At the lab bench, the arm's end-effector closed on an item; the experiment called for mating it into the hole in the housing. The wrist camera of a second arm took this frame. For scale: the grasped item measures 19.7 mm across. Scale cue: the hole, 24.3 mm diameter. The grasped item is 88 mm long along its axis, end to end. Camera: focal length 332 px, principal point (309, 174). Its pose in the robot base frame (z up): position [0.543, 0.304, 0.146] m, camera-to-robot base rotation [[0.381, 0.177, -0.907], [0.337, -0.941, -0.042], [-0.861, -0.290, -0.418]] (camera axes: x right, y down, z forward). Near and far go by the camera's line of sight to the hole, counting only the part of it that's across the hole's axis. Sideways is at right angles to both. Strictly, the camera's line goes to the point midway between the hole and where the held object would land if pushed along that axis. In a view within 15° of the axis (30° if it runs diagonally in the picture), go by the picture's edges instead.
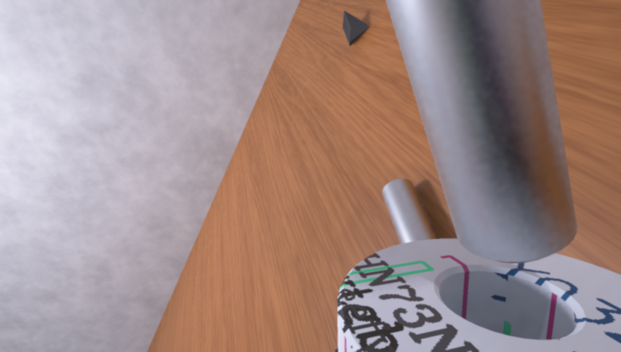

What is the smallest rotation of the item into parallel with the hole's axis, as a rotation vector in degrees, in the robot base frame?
[-22, 0, -1]

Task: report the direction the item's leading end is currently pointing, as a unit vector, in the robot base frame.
[0.02, -0.70, -0.71]

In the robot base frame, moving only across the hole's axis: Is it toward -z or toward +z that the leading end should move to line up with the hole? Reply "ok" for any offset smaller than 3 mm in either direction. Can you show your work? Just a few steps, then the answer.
Move to the right ≈ -0.9 mm, along [0.81, 0.23, -0.53]
Move further from the camera ≈ 0.8 mm, along [-0.58, 0.32, -0.75]
z: -0.9 × -0.53 + 0.8 × -0.75 = -0.1 mm
Answer: ok

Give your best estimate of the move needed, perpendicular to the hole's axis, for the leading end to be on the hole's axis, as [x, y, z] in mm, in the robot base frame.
[-1.2, 0.0, -0.1]

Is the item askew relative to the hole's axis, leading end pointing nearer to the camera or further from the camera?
Further

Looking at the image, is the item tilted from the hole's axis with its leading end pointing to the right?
Yes

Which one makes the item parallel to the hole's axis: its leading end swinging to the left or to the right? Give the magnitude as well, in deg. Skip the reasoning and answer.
Left, 13 degrees

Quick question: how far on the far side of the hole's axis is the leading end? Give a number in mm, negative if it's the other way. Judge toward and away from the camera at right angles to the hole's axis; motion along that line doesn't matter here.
-0.8

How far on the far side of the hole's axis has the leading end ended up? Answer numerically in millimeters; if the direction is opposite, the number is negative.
-0.8

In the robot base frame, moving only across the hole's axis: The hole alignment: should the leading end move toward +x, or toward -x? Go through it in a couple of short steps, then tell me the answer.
Move to the right ≈ -0.9 mm, along [0.81, 0.23, -0.53]
Move further from the camera ≈ 0.8 mm, along [-0.58, 0.32, -0.75]
x: -0.9 × 0.81 + 0.8 × -0.58 = -1.2 mm
Answer: -x
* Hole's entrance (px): (502, 295)
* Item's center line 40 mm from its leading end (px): (464, 27)
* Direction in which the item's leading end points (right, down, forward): [0.38, 0.87, 0.31]
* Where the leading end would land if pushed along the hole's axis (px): (507, 298)
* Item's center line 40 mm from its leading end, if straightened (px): (535, 12)
